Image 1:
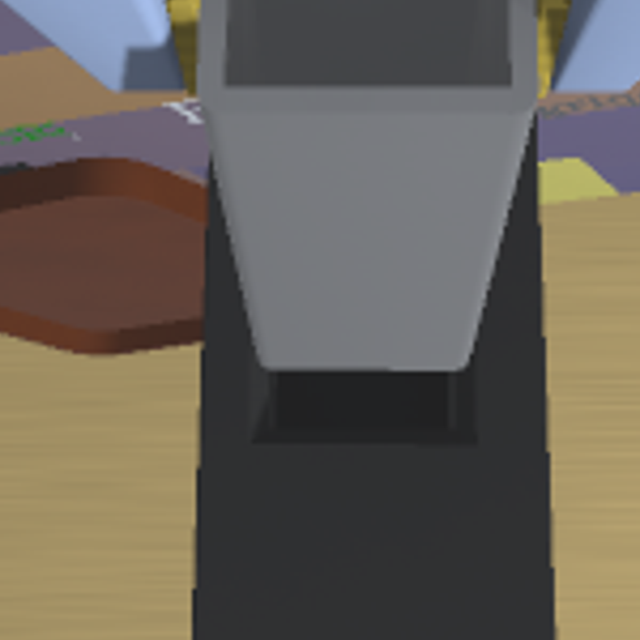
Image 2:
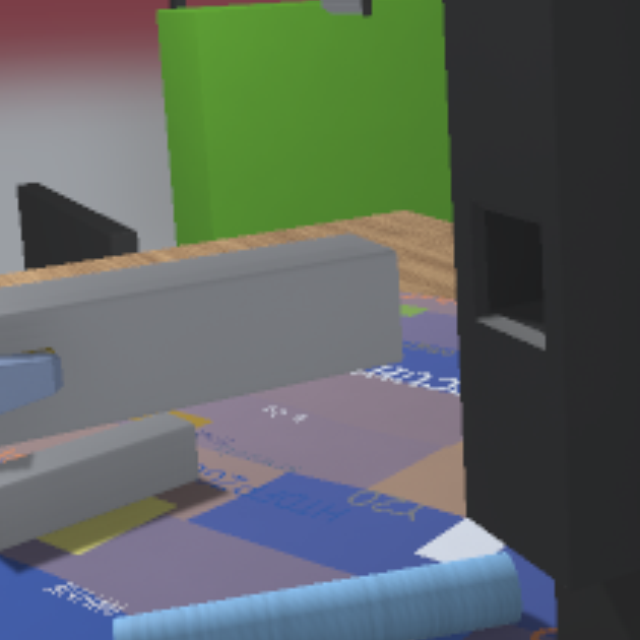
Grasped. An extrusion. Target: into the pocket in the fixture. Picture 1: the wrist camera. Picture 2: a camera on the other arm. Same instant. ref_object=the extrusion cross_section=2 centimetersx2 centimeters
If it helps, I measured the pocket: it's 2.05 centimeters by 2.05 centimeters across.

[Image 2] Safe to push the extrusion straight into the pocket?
Yes. It's lined up and straight, so guide it straight in.
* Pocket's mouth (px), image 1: (362, 331)
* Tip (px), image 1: (363, 265)
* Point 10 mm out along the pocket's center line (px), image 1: (363, 309)
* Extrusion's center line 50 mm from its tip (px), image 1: (366, 83)
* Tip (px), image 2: (374, 295)
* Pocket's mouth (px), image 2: (506, 271)
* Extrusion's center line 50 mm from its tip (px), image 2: (94, 346)
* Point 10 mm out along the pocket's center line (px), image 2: (460, 280)
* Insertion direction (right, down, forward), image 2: [0.89, -0.12, 0.45]
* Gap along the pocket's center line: 27.7 mm
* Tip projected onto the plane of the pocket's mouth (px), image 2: (506, 271)
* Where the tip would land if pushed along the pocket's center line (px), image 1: (362, 331)

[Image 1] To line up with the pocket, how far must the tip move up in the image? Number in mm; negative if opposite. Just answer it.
0.0
